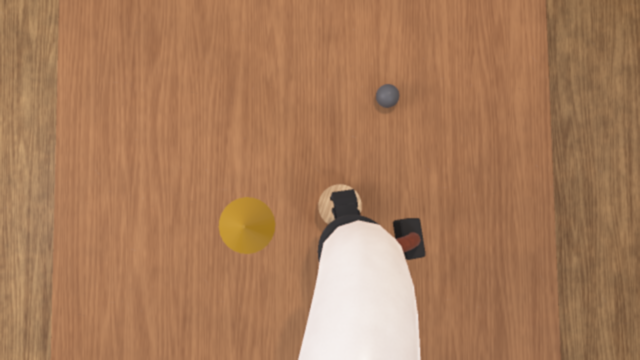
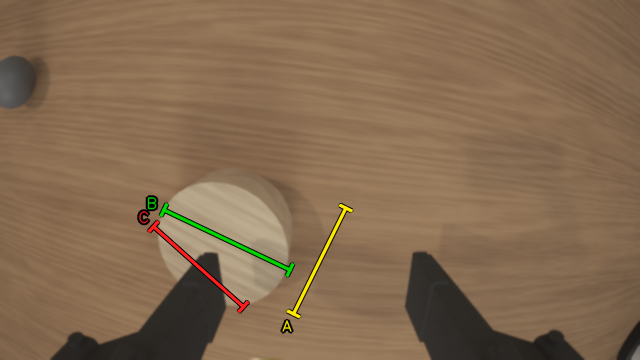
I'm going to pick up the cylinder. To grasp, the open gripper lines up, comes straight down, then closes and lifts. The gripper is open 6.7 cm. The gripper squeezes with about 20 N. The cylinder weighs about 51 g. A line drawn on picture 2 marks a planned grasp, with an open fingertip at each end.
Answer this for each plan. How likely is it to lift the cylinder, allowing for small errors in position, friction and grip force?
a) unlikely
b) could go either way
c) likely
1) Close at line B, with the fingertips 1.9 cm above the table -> c
